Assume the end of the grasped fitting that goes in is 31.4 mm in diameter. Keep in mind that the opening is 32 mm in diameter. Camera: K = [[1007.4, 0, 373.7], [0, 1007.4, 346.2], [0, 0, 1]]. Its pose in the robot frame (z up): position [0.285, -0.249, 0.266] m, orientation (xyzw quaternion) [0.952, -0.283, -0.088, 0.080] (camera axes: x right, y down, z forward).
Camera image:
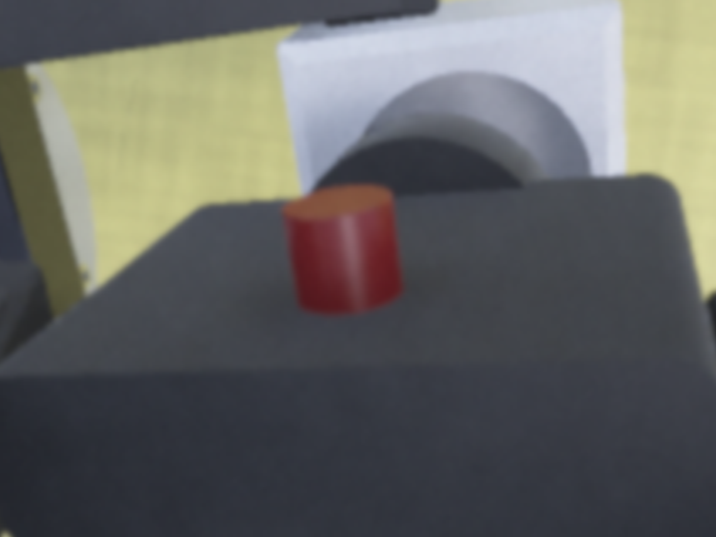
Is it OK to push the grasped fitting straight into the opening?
No. Swing the grasped fitting's back end 6° to the right, pivoting on its tip. Move the grasped fitting 3.2 mm to the right and 3.7 mm toward the viewer. Then slide it straight in.

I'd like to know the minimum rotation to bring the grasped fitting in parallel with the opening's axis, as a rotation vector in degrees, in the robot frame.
[3, 4, 1]

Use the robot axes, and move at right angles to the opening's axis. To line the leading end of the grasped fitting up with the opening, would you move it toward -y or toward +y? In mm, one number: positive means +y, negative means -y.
0.7

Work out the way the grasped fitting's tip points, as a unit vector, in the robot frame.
[0.20, 0.14, -0.97]

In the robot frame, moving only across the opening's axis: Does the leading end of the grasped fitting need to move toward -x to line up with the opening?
no

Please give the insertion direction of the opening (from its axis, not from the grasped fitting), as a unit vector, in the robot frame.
[0.12, 0.20, -0.97]

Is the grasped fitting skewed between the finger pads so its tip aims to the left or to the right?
right
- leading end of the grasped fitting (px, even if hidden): (439, 233)
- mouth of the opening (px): (469, 195)
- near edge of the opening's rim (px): (485, 71)
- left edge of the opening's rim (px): (347, 181)
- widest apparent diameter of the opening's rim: 246 px
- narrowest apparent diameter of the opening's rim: 236 px
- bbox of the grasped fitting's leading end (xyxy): [325, 116, 557, 339]
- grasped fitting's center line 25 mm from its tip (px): (403, 308)
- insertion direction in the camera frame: [0.11, -0.43, 0.90]
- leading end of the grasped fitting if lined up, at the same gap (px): (467, 208)
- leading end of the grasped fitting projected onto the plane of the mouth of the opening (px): (441, 219)
